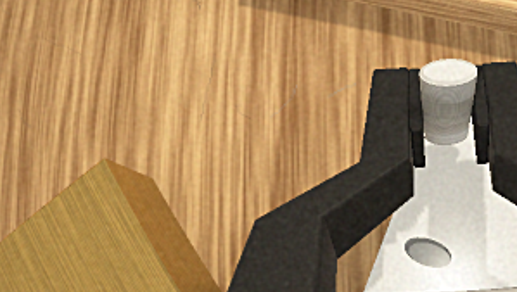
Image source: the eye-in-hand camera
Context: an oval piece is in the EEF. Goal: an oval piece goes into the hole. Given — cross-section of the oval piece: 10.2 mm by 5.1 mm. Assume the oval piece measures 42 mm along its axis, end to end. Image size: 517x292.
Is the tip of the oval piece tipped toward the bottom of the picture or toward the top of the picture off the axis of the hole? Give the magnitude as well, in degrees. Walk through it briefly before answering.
Tip at (446, 135)
30 mm back along its center line: (447, 93)
If it were straight, that would be at (446, 100)
The difference has a component of 7.1 px toward the top of the picture
At about 5.04 px/mm, that's 7.1 / 5.04 = 1.4 mm
Its rear end leans asin(1.4 / 30) = 3° that way, so its tip points toward the bottom of the picture
Final answer: down, 3°
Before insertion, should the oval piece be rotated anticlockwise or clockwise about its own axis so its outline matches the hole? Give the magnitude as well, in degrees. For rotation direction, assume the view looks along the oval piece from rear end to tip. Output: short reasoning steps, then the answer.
Across its tip, its midline runs from (427, 136) to (464, 134)
Matched to the hole, that would run from (429, 129) to (463, 141)
So it's rolled about 24° anticlockwise
Final answer: clockwise, 24°
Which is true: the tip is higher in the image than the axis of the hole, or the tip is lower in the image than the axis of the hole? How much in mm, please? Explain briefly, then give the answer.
Tip at (446, 135), hole at (428, 252)
Gap along the axis ≈ 6.2 mm
Pushed straight in, it lands at (446, 141)
Its miss has a component of 111.6 px toward the top of the picture
Scale that way ≈ 4.13 px/mm
Offset = 111.6 / 4.13 = 27.0 mm
Final answer: higher, 27.0 mm
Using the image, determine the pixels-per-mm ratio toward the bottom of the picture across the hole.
4.2
